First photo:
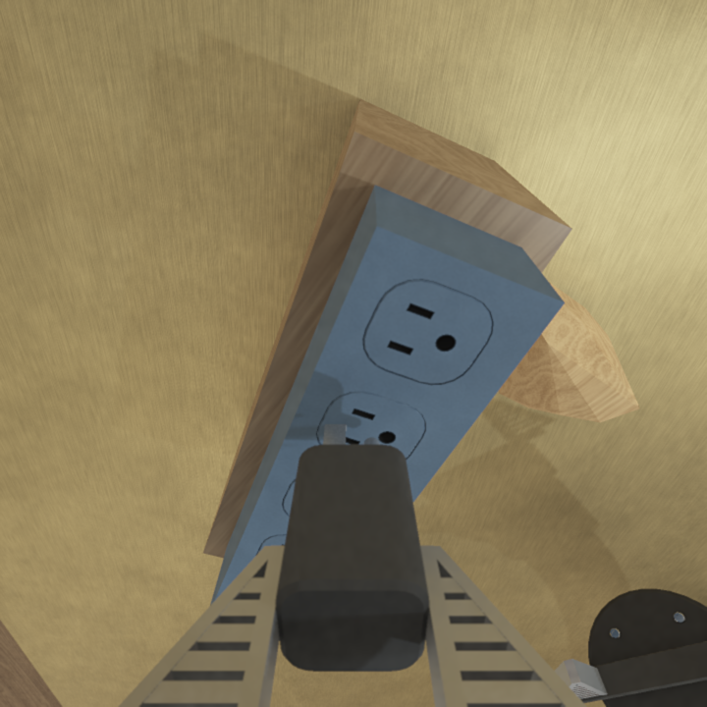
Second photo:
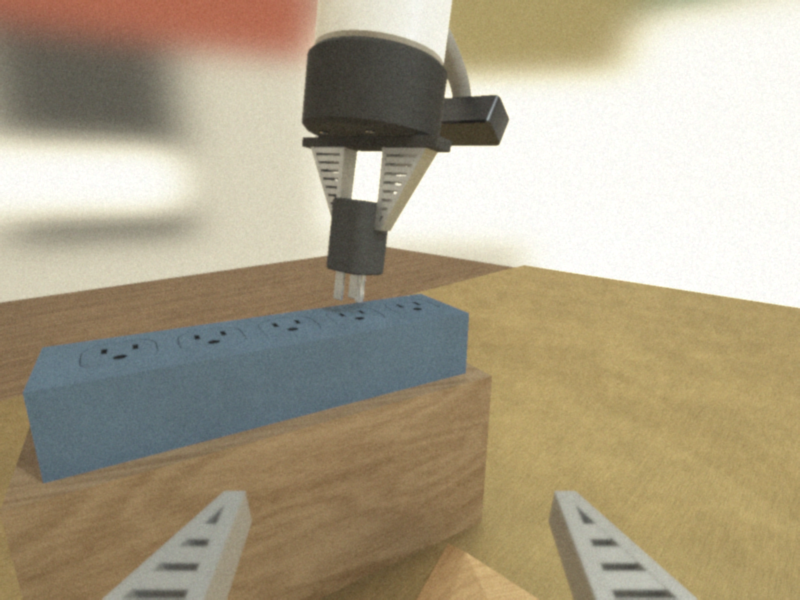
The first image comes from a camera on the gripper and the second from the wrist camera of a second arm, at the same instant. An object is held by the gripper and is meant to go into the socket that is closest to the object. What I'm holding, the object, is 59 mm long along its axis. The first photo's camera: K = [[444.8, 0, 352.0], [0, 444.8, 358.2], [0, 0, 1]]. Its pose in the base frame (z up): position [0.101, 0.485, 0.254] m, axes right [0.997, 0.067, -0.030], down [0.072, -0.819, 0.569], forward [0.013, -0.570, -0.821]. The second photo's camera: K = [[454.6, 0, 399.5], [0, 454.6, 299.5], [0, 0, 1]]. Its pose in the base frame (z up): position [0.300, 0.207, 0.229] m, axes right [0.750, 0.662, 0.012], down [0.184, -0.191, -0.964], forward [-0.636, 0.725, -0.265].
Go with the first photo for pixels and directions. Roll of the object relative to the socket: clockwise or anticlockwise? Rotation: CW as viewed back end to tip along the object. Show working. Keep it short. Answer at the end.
Across its tip, its midline runs from (325, 442) to (379, 442)
Matched to the socket, that would run from (327, 434) to (376, 450)
So it's rolled about 22° anticlockwise
So: anticlockwise
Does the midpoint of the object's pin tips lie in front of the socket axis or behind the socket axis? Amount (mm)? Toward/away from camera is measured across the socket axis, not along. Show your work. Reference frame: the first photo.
The first photo: tip at (352, 442), socket at (370, 432)
The second photo: tip at (351, 300), socket at (355, 315)
Let g be the gap along the axis, d the offset away from the first photo's camera, and s the offset to the right in the first photo
s ≈ -5.7 mm
In the first photo it looks 3.1 mm out along the axis: 0.7 g + 0.72 d + 0.02 s = 3.1
In the second photo it looks 9.1 mm out along the axis: 0.95 g - 0.22 d - 0.2 s = 9.1
Solving: g = 7.7 mm, d = -3.0 mm
So: in front, 3.0 mm
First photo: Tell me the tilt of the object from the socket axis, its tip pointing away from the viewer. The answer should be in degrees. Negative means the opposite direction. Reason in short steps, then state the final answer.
Tip at (352, 442)
50 mm back along its center line: (352, 589)
If it were straight, that would be at (345, 610)
The difference has a component of 17.7 px toward the viewer
At about 2.42 px/mm, that's 17.7 / 2.42 = 7.3 mm
Its back end leans asin(7.3 / 50) = 8° that way, so its tip points away from the viewer
So: 8
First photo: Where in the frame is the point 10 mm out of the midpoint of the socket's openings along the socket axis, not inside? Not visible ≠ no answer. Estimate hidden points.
(370, 455)
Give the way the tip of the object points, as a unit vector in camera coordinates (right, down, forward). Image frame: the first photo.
[0.00, -0.44, 0.90]
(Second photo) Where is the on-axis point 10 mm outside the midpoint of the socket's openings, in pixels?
(355, 299)
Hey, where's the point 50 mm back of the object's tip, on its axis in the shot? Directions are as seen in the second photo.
(360, 216)
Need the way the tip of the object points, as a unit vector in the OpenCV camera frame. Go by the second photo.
[-0.12, 0.98, 0.17]
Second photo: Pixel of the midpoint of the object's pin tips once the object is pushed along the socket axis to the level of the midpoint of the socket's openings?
(351, 312)
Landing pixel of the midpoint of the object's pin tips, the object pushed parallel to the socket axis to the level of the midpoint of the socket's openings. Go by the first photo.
(353, 425)
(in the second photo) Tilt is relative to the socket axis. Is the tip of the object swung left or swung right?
It's swung left.
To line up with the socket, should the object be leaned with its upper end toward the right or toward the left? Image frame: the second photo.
Its upper end should be leaned toward the left.
